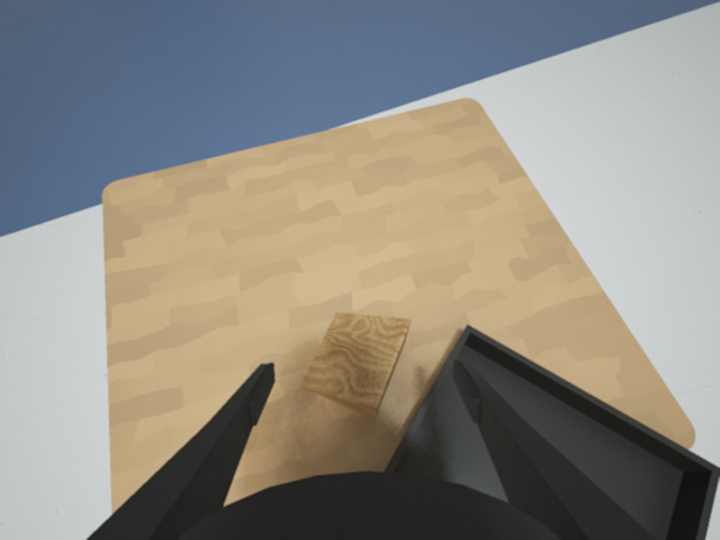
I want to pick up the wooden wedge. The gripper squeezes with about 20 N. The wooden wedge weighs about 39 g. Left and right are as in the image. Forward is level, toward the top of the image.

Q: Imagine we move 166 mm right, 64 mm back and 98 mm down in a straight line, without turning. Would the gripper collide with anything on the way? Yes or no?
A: Yes
